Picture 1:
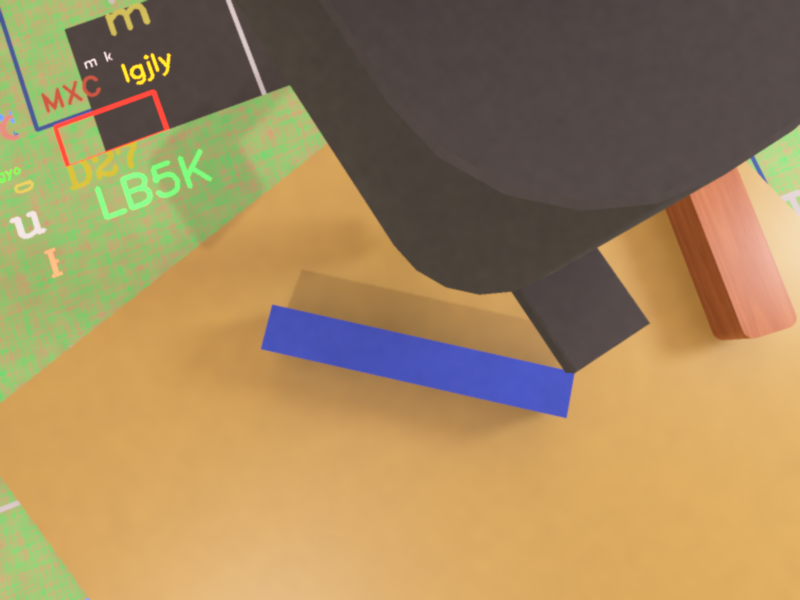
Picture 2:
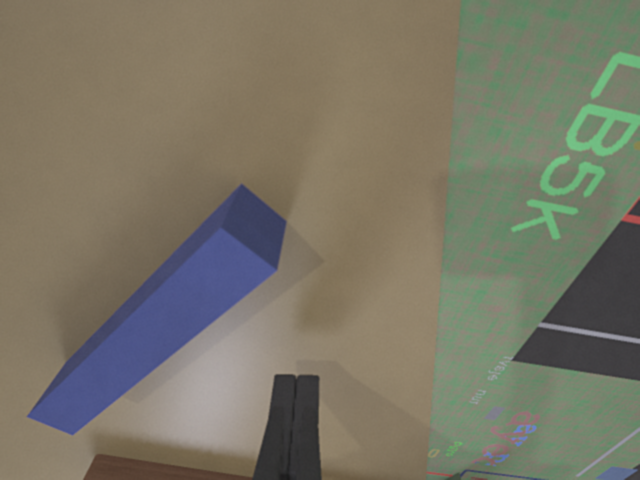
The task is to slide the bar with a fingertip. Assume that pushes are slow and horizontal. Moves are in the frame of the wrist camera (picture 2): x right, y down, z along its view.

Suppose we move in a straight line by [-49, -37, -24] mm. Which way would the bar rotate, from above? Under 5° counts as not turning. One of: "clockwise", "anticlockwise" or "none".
anticlockwise

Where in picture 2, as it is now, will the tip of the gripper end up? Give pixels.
[137, 296]

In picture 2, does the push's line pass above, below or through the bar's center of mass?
Above it
